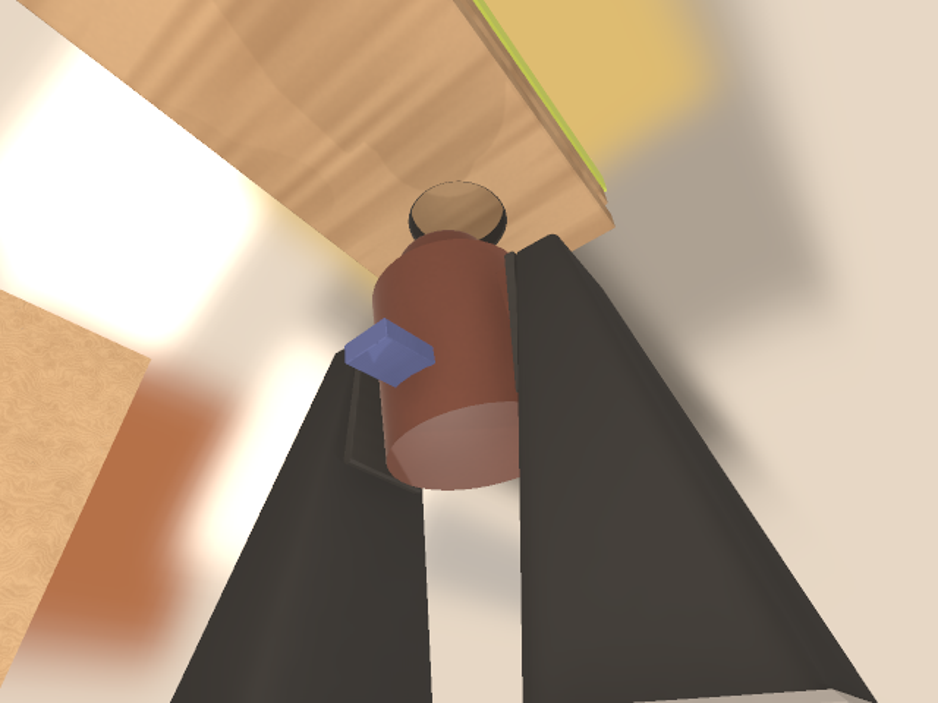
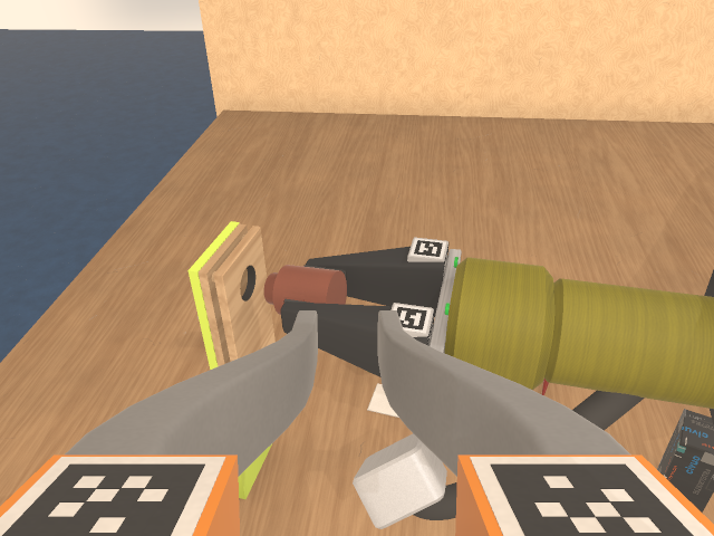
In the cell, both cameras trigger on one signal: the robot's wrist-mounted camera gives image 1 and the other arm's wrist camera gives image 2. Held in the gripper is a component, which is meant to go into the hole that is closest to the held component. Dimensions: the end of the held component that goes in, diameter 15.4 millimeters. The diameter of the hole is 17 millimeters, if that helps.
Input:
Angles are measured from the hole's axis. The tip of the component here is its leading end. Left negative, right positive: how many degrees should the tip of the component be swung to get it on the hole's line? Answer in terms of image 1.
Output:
8°
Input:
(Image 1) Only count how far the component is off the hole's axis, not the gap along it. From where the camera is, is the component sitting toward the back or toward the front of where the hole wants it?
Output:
front
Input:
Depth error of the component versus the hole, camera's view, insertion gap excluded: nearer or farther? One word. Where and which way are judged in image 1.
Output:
nearer
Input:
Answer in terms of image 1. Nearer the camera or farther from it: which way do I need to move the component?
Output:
Farther from it.
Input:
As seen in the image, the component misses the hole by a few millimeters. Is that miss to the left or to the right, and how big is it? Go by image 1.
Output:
To the left, 2.7 mm
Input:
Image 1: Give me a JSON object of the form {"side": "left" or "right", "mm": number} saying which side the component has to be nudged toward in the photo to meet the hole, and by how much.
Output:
{"side": "right", "mm": 2.7}
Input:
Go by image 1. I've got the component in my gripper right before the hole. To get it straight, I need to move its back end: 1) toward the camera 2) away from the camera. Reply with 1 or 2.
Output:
1
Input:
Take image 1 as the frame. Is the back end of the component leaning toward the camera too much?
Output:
No
